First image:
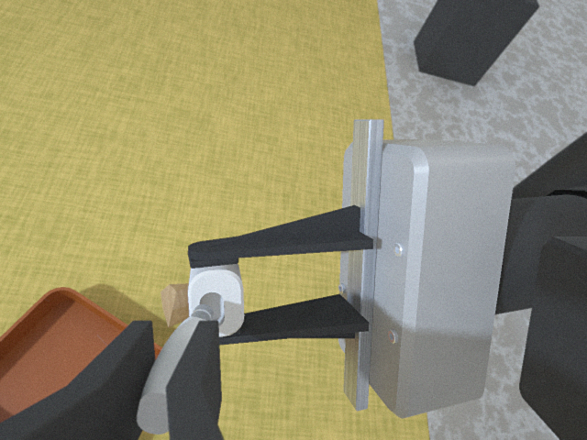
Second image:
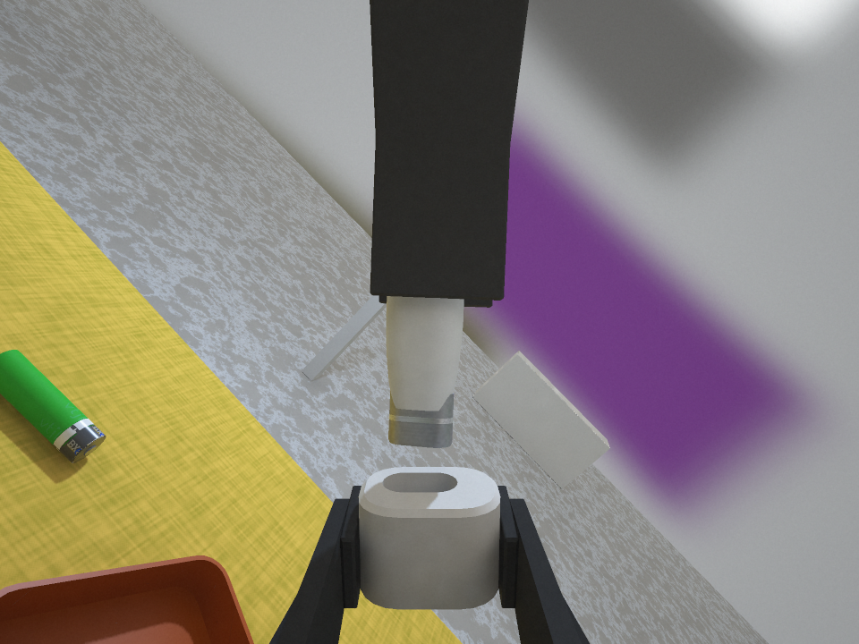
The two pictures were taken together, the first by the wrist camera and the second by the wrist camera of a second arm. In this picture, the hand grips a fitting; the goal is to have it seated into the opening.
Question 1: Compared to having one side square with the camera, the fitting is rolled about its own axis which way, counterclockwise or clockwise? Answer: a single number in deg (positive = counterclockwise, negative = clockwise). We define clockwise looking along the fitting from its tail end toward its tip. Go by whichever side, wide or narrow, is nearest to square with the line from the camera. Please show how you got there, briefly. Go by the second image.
Across its tip, its midline runs from (390, 441) to (449, 446)
Square to the camera, that would run from (389, 442) to (450, 444)
So it's rolled about 15° clockwise
Answer: -15
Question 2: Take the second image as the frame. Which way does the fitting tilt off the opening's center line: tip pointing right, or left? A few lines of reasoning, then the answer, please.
Tip at (419, 443)
20 mm back along its center line: (424, 336)
If it were straight, that would be at (419, 338)
The difference has a component of 4.6 px right
At about 5.41 px/mm, that's 4.6 / 5.41 = 0.9 mm
Its tail end leans asin(0.9 / 20) = 3° that way, so its tip points left
Answer: left
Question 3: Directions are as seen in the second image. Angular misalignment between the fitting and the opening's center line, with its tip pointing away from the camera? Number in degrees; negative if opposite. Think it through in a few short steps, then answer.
If it were straight, the fitting would be seen about 68° from end-on
It's seen about 80° from end-on
Its tail end leans 80 - 68 = 12° farther from the camera, so its tip points closer to the camera
Answer: -12
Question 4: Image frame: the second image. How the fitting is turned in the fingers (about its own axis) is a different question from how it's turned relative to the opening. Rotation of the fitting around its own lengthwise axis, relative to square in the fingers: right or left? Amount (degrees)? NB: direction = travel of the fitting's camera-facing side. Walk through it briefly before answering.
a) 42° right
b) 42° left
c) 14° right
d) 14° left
Across its tip, its midline runs from (390, 441) to (449, 446)
Square in the fingers, that would run from (389, 442) to (450, 444)
So it's rolled about 14° left
Answer: d
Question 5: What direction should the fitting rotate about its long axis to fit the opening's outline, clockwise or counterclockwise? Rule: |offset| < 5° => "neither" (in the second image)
counterclockwise
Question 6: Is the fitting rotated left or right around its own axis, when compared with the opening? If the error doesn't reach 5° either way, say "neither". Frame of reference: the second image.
left
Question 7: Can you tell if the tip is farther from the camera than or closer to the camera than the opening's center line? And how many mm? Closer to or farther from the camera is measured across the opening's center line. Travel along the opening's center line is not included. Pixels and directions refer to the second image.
3.2 mm farther
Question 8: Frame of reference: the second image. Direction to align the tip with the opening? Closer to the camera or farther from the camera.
closer
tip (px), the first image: (202, 320)
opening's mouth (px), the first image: (212, 310)
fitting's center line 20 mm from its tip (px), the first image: (185, 354)
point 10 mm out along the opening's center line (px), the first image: (212, 325)
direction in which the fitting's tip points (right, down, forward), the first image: [0.00, -0.21, 0.98]
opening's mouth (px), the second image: (420, 482)
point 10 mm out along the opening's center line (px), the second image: (419, 429)
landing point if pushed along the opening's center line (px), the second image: (420, 474)
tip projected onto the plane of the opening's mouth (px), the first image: (202, 311)
